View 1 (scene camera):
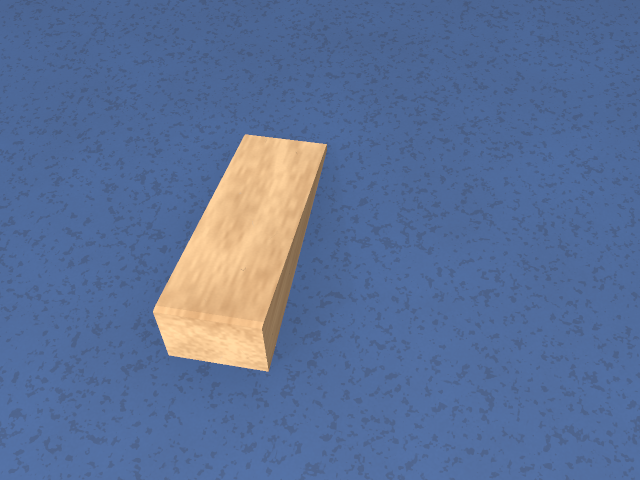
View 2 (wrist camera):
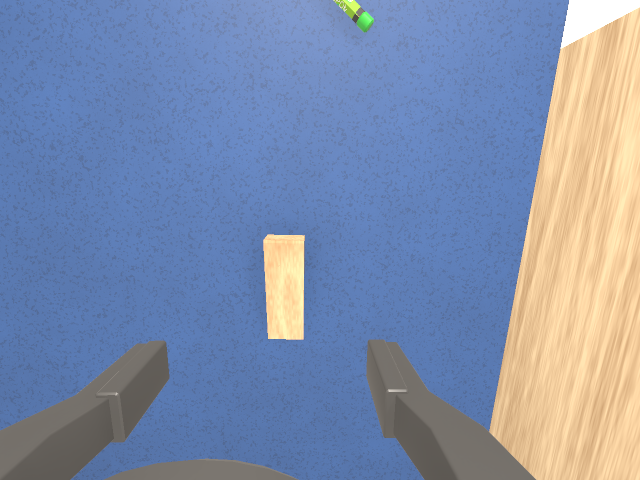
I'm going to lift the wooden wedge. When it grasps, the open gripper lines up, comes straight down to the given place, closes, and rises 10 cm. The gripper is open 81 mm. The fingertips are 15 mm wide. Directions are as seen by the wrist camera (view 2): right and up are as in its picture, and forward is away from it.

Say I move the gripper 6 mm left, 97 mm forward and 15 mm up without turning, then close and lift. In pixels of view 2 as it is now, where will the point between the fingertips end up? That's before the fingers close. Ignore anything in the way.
(282, 286)

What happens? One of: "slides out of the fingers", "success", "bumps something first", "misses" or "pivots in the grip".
misses

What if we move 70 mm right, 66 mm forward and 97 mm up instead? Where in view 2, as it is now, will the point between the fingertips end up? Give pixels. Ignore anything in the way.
(398, 162)

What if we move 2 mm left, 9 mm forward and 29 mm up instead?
(268, 285)

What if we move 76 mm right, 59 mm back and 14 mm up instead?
(570, 398)

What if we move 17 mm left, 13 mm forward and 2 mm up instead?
(234, 343)

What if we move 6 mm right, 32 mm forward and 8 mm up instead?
(289, 320)

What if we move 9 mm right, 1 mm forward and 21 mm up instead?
(290, 307)

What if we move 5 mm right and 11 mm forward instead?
(284, 349)

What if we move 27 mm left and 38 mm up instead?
(203, 267)
